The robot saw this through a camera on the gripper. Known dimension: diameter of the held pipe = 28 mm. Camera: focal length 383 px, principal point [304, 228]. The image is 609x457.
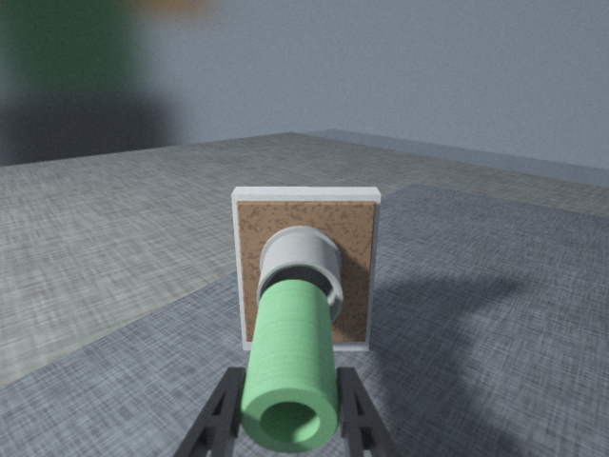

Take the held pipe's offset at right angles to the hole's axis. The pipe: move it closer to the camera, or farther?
Closer
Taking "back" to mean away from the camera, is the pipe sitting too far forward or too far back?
too far back
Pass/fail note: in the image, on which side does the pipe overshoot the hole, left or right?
Left
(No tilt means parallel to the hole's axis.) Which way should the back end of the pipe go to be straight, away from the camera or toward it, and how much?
Toward the camera, 3 degrees.
